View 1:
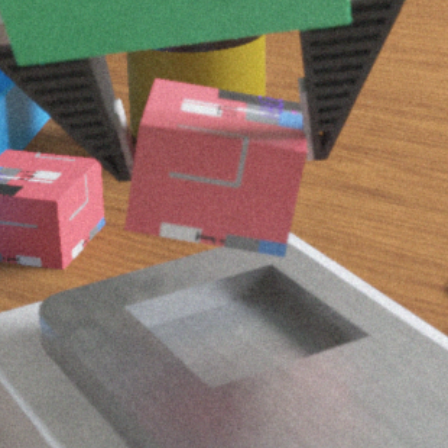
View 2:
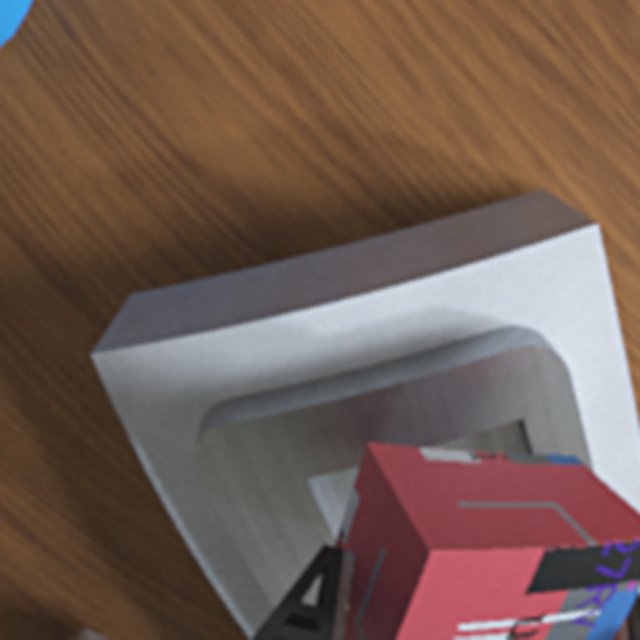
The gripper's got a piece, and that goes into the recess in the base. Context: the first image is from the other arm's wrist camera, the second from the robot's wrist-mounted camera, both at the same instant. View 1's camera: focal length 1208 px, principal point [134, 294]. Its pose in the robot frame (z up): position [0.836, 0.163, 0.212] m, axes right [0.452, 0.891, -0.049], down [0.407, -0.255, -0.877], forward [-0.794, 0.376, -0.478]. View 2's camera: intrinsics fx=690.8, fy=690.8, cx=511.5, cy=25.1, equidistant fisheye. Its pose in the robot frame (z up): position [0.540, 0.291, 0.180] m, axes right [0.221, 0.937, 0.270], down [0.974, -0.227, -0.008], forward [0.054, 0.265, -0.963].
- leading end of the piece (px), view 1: [208, 214]
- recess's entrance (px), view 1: [243, 320]
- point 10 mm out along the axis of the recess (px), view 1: [243, 281]
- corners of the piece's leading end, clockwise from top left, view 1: [140, 175], [283, 199], [284, 257], [124, 230]
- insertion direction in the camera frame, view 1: [0.05, 0.88, 0.48]
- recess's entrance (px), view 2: [445, 528]
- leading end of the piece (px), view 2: [445, 540]
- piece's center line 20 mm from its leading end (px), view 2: [502, 623]
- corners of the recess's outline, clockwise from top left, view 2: [306, 479], [523, 417], [565, 559], [377, 616]
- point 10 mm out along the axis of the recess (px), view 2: [456, 561]
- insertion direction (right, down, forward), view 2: [-0.27, 0.01, 0.96]
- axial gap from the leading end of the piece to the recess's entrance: 20 mm
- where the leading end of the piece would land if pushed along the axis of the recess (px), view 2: [423, 469]
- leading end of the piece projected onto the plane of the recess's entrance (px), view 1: [210, 292]
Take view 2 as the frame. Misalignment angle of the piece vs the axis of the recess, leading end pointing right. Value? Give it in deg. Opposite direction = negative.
-11
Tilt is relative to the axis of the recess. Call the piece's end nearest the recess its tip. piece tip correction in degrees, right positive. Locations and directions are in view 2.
11
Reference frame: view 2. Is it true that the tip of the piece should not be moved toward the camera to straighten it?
Yes
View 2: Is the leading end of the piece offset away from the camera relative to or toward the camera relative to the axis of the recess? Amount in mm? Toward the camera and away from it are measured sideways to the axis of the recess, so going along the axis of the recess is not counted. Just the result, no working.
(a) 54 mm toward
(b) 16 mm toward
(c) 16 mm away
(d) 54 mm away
b
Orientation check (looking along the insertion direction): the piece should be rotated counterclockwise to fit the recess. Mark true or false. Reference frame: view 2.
True
